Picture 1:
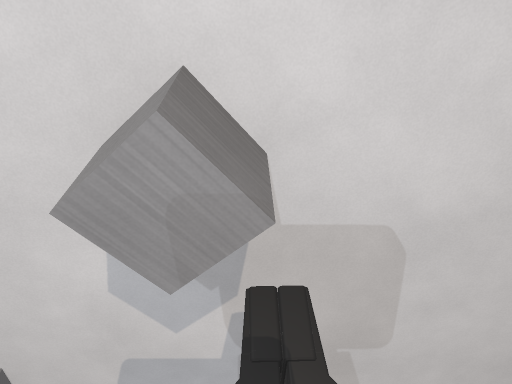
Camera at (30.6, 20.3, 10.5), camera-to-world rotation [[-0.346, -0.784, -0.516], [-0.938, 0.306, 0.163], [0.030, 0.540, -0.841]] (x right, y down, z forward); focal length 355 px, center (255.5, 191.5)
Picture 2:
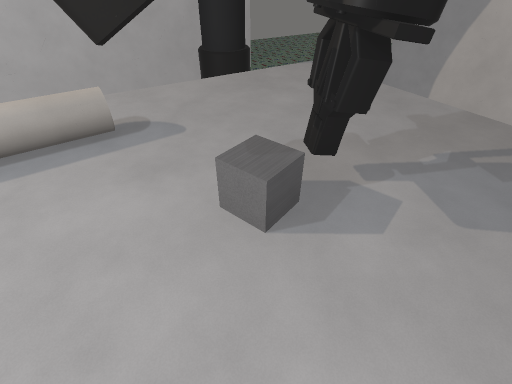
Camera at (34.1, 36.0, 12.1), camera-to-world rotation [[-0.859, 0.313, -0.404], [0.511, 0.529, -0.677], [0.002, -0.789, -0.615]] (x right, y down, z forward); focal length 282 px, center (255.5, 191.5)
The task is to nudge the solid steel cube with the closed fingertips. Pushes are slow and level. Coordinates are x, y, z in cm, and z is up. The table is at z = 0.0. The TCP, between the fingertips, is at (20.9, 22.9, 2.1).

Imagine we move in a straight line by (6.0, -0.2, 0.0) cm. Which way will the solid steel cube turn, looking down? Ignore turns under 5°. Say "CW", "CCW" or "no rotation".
CCW

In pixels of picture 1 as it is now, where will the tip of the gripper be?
(212, 155)

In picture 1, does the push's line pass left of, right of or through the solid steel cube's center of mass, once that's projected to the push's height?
Right of it
